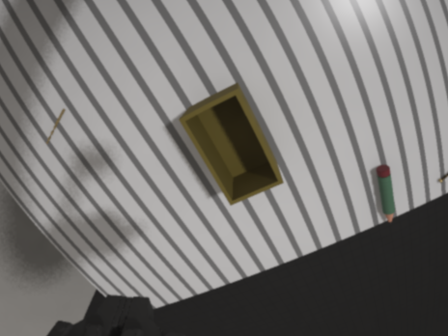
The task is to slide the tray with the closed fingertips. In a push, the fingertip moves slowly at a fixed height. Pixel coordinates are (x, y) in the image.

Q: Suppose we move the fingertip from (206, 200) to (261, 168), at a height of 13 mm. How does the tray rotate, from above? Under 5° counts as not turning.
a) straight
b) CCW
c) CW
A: b
